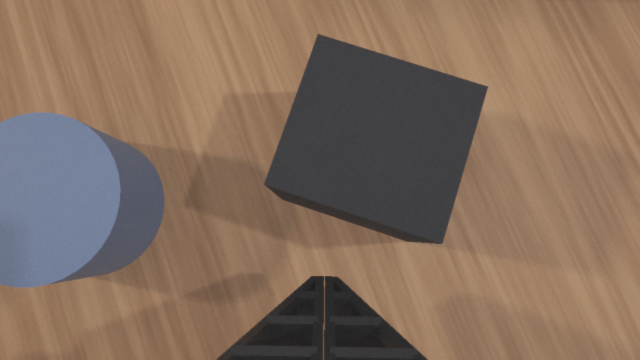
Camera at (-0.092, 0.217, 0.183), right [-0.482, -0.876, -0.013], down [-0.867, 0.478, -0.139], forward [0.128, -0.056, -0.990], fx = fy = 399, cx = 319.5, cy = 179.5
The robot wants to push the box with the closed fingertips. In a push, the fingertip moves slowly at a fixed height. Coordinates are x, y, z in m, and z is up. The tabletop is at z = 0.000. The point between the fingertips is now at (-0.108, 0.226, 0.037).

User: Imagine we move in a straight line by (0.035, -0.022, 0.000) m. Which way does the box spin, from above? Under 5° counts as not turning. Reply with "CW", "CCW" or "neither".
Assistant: CW

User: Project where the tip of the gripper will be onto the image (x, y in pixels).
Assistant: (330, 172)

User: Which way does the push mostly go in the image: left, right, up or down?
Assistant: up

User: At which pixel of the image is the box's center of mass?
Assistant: (368, 152)
